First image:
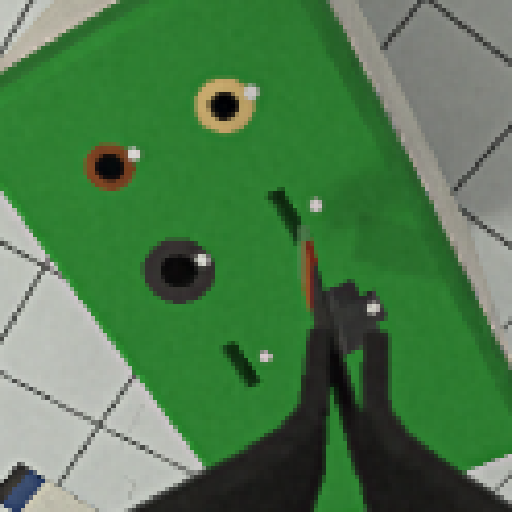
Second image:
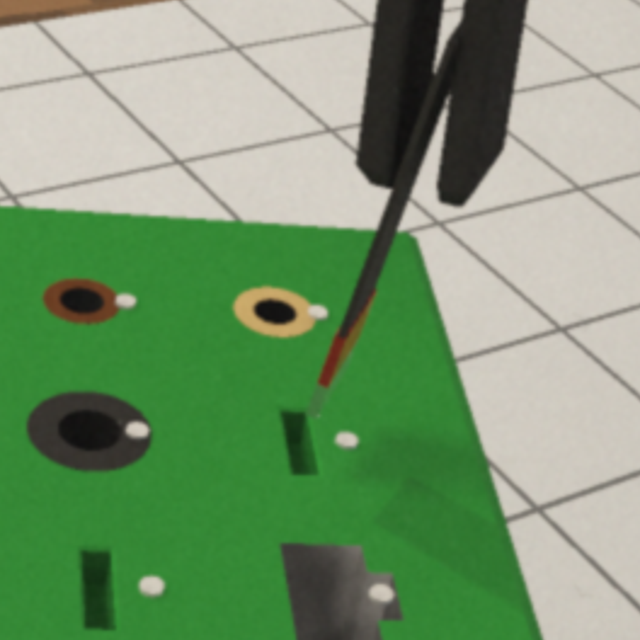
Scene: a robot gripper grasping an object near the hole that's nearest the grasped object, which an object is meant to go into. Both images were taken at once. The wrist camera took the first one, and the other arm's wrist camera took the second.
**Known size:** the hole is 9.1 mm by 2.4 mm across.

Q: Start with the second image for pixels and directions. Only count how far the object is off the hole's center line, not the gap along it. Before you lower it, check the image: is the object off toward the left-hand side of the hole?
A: No

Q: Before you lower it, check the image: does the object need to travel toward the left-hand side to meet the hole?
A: Yes

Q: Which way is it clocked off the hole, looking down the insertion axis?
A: Clockwise

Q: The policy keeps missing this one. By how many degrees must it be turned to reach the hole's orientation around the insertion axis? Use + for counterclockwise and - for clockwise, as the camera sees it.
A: 28°

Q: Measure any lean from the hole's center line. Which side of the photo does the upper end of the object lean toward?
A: The right.

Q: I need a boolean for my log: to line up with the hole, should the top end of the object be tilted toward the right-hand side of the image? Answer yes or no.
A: no

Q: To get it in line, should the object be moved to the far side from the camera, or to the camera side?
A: To the far side from the camera, 1.9 mm.

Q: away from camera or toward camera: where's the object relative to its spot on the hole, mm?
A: toward camera, 1.9 mm

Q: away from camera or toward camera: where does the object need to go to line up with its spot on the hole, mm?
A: away from camera, 1.9 mm

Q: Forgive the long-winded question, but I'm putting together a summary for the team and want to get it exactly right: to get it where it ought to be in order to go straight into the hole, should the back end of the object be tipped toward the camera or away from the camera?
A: Away
